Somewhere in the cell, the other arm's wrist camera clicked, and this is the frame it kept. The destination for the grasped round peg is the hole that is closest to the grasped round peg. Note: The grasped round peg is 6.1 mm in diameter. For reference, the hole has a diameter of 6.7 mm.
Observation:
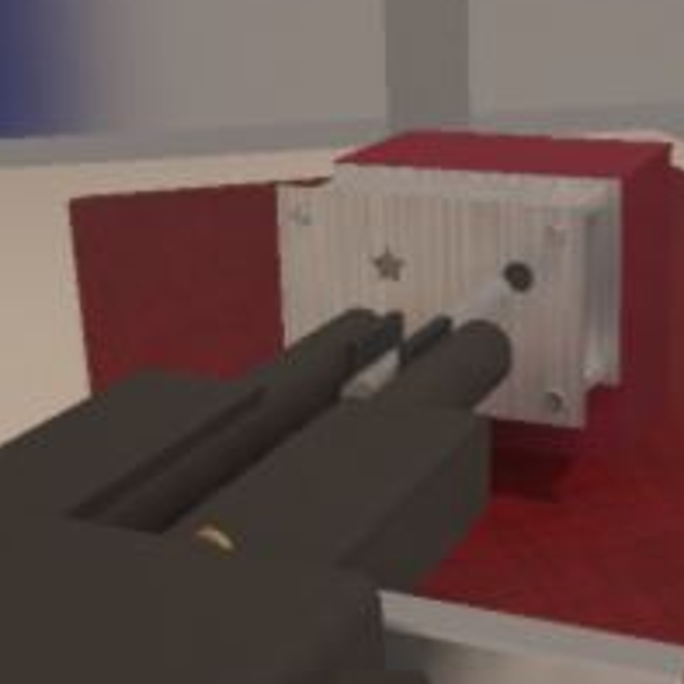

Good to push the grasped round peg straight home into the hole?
Yes. It's lined up and straight, so guide it straight in.
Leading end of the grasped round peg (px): x=497, y=292
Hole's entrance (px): x=517, y=278
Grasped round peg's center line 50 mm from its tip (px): x=384, y=379
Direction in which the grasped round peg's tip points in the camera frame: [0.38, -0.23, 0.90]
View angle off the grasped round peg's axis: 26.0°
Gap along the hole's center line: 11.2 mm
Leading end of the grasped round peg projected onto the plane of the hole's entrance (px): x=517, y=277
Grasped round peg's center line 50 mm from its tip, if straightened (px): x=384, y=379
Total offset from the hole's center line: 0.1 mm
